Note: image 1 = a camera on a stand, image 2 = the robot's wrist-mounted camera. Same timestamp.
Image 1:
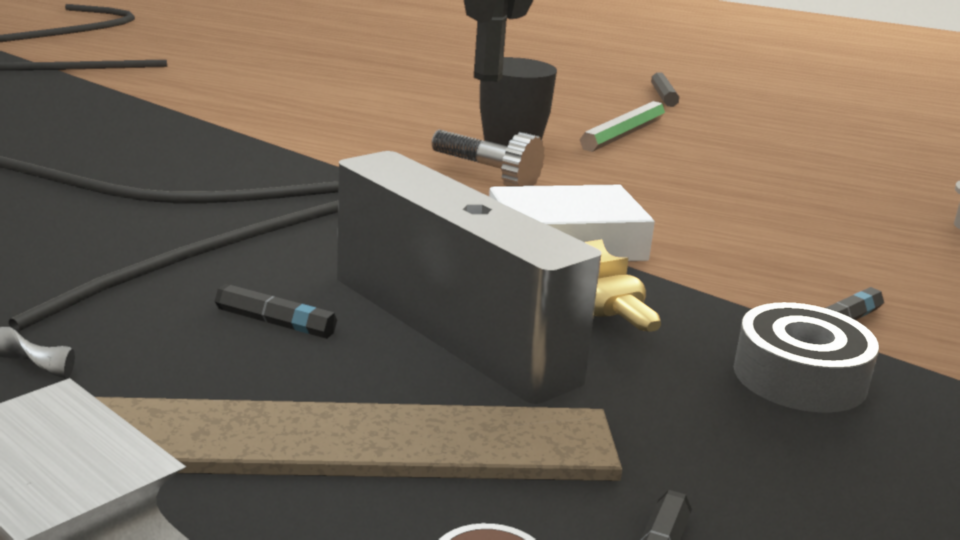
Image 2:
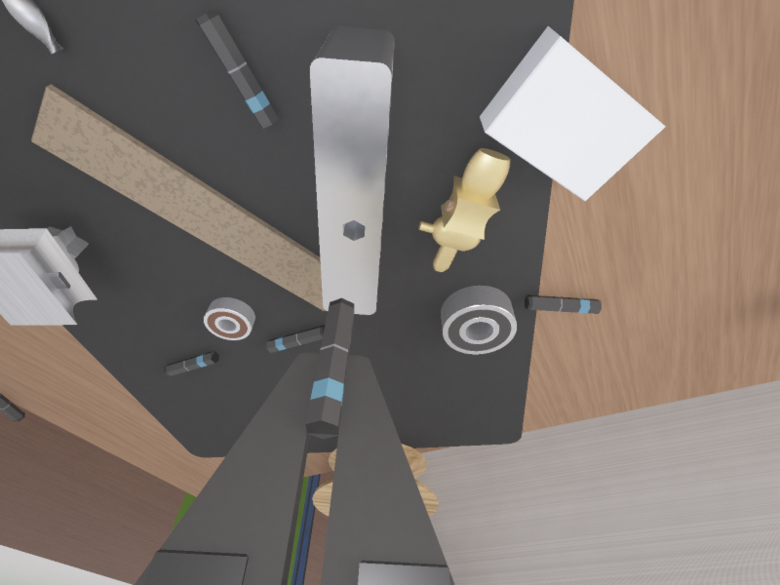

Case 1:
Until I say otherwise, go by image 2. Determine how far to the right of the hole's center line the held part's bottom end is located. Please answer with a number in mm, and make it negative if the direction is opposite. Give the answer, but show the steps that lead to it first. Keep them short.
Tip at (342, 307), hole at (353, 230)
Gap along the axis ≈ 39.8 mm
Pushed straight in, it lands at (354, 230)
Its miss has a component of 0.6 px to the right
Scale that way ≈ 2.76 px/mm
Offset = 0.6 / 2.76 = 0.2 mm
So: 0.2
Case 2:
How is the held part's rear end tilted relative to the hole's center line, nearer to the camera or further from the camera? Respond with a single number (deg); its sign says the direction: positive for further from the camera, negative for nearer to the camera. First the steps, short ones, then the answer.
If it were straight, the held part would be seen about 46° from end-on
It's seen about 46° from end-on
Its rear end leans 46 - 46 = 0°
So: 0
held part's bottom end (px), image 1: (487, 78)
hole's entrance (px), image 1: (477, 209)
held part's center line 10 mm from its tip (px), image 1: (490, 42)
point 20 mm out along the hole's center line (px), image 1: (482, 145)
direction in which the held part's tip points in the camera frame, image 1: [-0.07, 0.90, 0.42]
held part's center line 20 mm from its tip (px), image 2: (333, 362)
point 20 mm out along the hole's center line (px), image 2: (348, 265)
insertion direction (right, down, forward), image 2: [0.03, -0.68, 0.73]
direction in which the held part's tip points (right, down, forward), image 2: [0.03, -0.68, 0.73]
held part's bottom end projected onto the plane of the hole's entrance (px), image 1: (477, 209)
